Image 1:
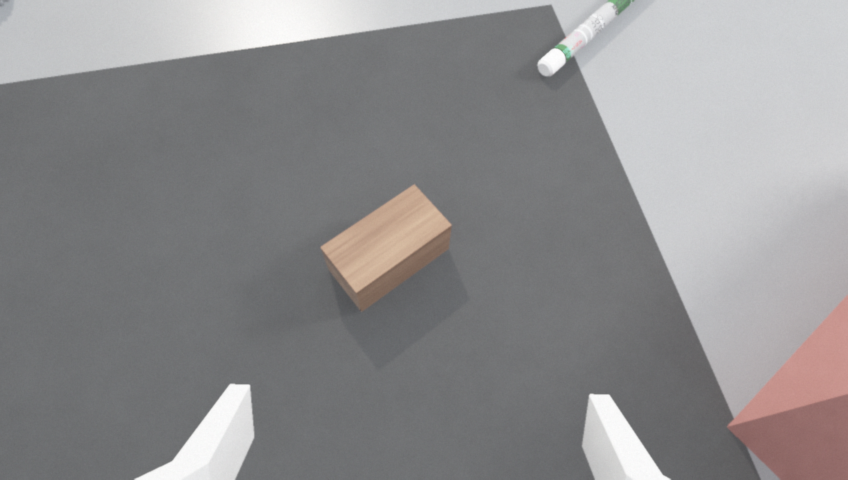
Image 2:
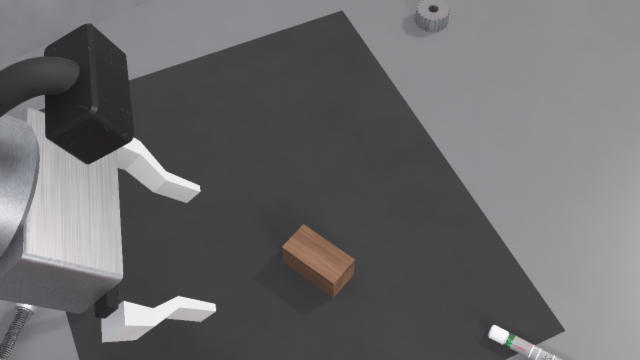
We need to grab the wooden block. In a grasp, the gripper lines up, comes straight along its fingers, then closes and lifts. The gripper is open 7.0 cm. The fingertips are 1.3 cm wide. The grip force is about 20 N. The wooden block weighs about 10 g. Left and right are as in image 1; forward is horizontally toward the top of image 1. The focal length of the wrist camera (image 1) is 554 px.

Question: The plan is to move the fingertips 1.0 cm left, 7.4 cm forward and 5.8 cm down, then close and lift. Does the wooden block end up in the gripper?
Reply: Yes.

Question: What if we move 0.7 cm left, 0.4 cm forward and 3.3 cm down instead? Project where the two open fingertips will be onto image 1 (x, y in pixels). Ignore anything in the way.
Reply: [260, 416] and [523, 424]

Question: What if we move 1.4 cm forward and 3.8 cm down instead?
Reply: [295, 381] and [541, 388]

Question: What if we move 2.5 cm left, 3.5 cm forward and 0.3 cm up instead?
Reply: [162, 252] and [462, 260]

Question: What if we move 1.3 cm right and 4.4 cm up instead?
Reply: [262, 359] and [768, 374]
